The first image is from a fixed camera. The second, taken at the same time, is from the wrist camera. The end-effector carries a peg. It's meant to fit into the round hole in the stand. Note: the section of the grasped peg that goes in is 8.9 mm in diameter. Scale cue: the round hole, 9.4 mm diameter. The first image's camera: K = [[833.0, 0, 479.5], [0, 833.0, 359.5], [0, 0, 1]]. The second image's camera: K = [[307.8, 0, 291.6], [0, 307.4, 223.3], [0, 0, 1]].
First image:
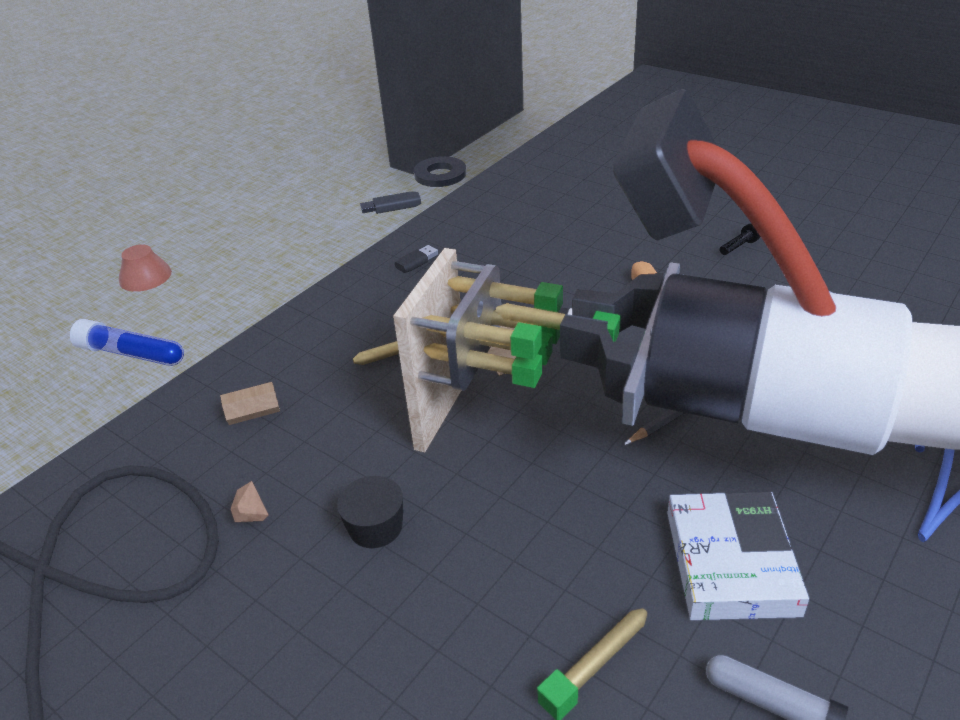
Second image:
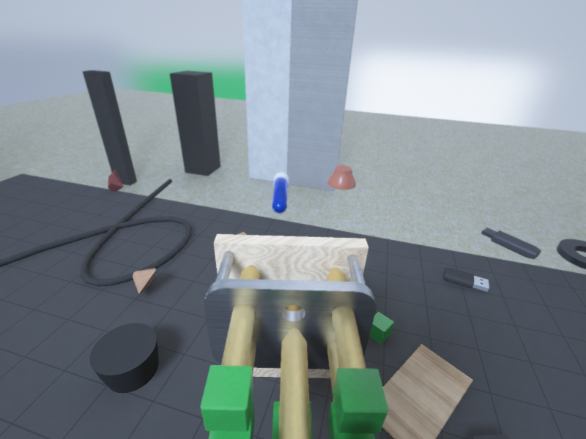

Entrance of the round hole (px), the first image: (480, 309)
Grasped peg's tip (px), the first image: (496, 309)
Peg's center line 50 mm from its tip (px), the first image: (583, 325)
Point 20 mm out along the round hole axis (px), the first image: (513, 315)
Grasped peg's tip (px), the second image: (294, 331)
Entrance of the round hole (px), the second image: (293, 313)
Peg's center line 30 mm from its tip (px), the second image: (294, 416)
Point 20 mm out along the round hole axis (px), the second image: (293, 357)
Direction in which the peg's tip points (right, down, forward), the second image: [0.00, -0.53, 0.85]
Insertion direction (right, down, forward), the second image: [0.00, -0.52, 0.85]
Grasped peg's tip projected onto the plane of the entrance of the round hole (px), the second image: (294, 310)
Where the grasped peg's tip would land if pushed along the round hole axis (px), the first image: (479, 306)
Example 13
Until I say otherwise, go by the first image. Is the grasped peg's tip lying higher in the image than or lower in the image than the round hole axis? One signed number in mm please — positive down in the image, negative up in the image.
-1.3
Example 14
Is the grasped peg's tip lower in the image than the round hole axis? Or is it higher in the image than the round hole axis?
Higher
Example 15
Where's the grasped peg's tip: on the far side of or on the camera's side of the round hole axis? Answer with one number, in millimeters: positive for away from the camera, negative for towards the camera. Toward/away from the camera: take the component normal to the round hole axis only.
-0.9
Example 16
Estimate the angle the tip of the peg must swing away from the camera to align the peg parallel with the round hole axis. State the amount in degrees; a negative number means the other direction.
0
